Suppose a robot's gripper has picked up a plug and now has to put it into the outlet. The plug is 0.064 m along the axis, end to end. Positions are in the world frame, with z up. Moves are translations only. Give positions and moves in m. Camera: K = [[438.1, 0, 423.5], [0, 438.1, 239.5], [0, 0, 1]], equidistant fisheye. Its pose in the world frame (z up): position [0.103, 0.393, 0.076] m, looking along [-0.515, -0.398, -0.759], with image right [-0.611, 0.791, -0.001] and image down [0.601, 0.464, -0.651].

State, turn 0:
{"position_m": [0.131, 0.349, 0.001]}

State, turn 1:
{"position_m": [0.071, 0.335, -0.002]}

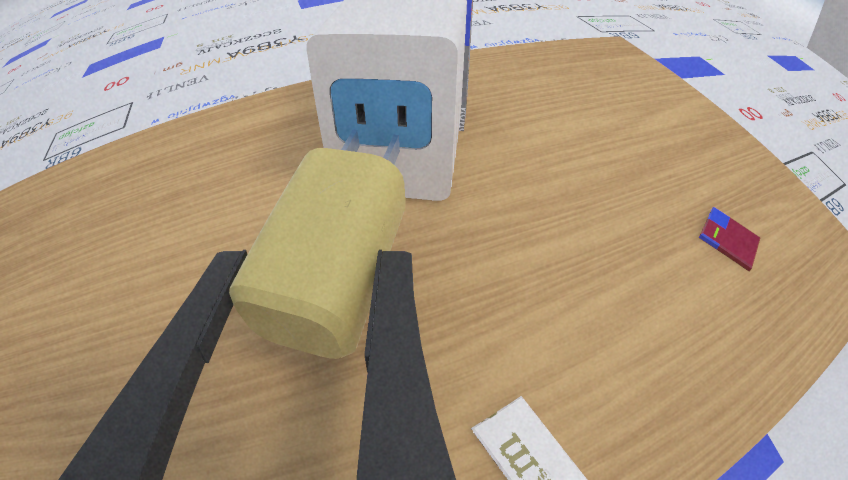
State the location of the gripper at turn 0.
[0.131, 0.349, 0.001]

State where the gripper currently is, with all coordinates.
[0.071, 0.335, -0.002]

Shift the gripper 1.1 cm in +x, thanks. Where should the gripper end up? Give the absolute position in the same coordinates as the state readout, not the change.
[0.082, 0.335, -0.002]

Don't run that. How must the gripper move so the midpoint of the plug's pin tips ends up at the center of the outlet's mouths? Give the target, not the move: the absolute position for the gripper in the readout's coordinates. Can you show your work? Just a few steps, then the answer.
Now at [0.071, 0.335, -0.002]
Move by [-0.005, -0.003, 0.005]
x: 0.071 - 0.005 = 0.066
y: 0.335 - 0.003 = 0.332
z: -0.002 + 0.005 = 0.003
Final answer: [0.066, 0.332, 0.003]
